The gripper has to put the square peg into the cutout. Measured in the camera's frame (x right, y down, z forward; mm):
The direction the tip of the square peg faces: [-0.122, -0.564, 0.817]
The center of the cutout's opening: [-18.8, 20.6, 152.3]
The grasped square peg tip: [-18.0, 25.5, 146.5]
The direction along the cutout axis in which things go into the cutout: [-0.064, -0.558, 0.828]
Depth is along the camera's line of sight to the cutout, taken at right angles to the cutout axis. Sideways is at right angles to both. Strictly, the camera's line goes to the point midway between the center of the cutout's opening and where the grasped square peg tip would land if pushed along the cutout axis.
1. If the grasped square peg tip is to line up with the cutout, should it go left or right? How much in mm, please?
0 mm
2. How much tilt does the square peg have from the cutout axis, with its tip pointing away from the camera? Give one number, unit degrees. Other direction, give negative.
0
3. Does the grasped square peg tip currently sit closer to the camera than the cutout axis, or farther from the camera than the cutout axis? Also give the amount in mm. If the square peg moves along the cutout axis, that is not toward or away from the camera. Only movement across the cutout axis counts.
Farther, 1 mm
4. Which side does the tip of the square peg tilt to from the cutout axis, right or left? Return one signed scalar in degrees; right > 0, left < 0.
-3
